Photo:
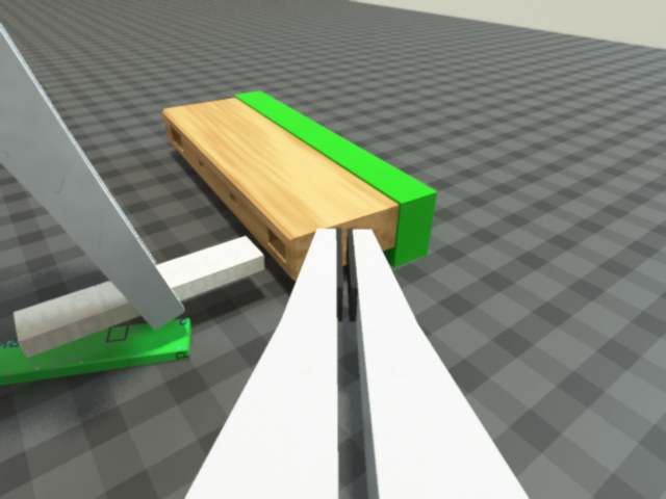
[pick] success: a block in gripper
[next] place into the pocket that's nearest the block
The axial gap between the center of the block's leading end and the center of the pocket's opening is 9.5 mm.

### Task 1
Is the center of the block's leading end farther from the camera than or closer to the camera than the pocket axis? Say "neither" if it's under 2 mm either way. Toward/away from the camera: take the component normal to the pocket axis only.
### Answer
neither

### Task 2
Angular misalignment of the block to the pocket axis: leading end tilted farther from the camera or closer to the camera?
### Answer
Farther

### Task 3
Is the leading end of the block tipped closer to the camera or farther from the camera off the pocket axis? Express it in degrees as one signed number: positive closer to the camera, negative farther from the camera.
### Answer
-2.0
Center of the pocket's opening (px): [275, 243]
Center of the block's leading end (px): [255, 252]
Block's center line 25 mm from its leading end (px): [197, 272]
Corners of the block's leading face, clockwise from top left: [246, 236], [263, 254], [264, 269], [247, 250]
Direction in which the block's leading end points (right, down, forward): [0.83, -0.31, 0.46]
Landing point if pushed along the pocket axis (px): [275, 245]
